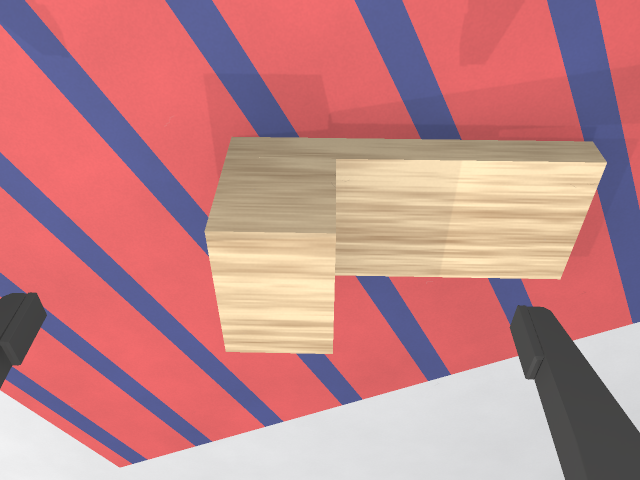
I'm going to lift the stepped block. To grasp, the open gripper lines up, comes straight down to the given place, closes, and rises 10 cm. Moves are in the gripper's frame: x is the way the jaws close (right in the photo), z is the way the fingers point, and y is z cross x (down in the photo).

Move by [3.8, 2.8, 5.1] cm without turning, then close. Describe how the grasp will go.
A finger hits the stepped block on the way in.
